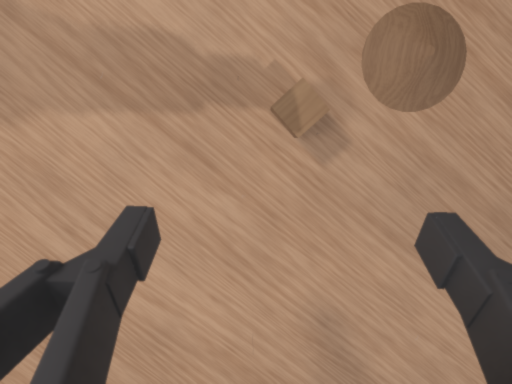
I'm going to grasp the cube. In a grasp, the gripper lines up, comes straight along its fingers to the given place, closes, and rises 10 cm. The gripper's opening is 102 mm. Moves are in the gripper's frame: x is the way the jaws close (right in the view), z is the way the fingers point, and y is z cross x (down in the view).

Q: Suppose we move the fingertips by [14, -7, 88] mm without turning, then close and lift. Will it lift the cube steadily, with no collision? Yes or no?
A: No

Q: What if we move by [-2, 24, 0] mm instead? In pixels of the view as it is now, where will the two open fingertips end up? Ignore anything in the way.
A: [164, 265] and [399, 271]

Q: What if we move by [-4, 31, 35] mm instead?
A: [179, 223] and [368, 227]
